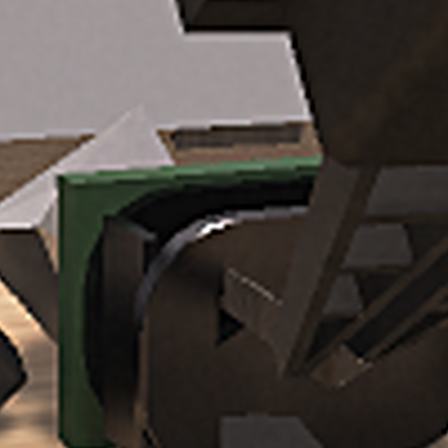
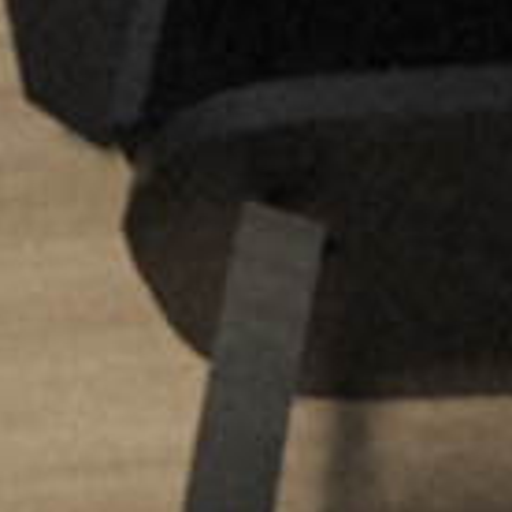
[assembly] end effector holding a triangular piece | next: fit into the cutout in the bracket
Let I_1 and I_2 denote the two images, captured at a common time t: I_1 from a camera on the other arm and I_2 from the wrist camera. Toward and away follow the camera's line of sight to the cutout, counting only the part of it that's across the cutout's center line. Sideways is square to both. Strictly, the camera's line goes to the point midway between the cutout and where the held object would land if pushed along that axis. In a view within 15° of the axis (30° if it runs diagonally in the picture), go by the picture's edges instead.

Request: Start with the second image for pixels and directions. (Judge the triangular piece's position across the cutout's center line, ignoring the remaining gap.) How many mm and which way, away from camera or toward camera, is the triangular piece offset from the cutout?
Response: 6.2 mm toward the camera.

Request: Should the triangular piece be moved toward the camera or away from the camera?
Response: away from the camera

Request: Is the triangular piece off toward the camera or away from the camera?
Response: toward the camera

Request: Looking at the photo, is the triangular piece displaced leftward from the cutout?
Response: Yes

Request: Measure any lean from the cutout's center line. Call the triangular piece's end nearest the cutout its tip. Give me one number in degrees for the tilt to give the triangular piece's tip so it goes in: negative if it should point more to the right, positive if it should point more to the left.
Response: +4°

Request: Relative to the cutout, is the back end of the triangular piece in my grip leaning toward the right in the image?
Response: No

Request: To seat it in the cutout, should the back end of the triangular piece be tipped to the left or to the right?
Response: right
